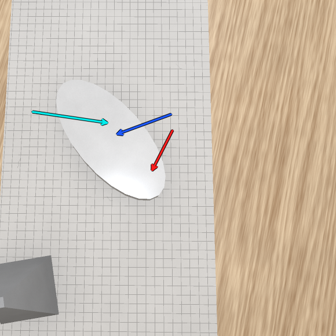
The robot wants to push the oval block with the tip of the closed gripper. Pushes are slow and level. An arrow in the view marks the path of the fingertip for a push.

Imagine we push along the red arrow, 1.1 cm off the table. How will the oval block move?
It slides, and turns clockwise by about 15° (seen from above).

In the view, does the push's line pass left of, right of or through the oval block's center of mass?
Right of it

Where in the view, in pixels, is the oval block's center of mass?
[110, 139]

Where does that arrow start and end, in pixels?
From [172, 130] to [152, 169]
